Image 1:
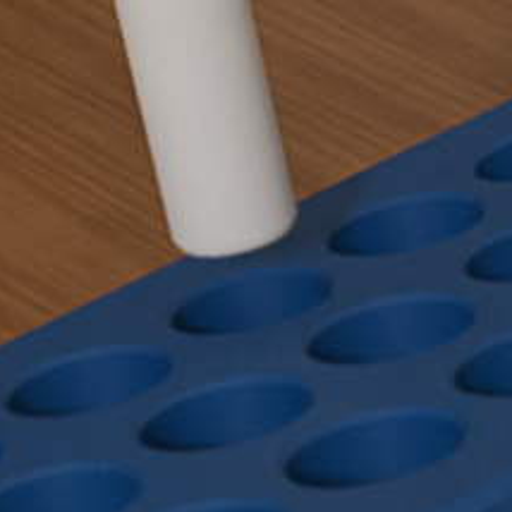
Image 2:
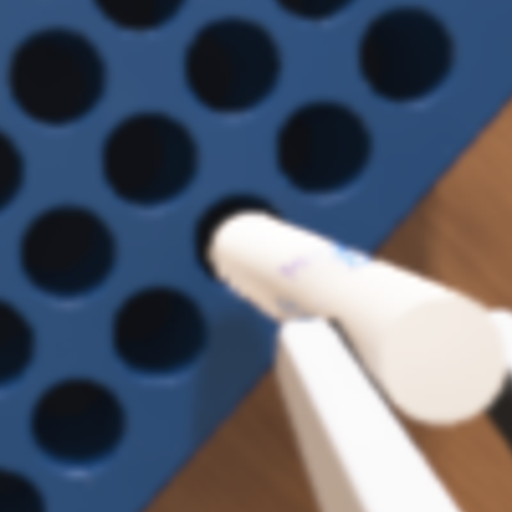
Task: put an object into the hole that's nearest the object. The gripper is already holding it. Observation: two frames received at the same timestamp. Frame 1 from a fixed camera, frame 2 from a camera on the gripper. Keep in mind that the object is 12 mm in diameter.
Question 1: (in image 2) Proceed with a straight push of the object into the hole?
Yes. It's lined up and straight, so slide it straight in.
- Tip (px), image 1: (236, 234)
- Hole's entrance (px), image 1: (250, 299)
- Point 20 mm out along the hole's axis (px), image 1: (203, 99)
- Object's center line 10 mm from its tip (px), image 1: (213, 133)
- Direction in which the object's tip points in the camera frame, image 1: [0.19, 0.86, 0.47]
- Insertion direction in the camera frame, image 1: [0.19, 0.86, 0.47]
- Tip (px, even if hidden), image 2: (249, 253)
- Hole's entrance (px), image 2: (241, 242)
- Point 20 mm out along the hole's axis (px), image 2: (266, 255)
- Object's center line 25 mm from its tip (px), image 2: (282, 271)
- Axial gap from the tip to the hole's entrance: 6 mm
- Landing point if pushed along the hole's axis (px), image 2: (241, 249)
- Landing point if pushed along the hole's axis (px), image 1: (251, 295)
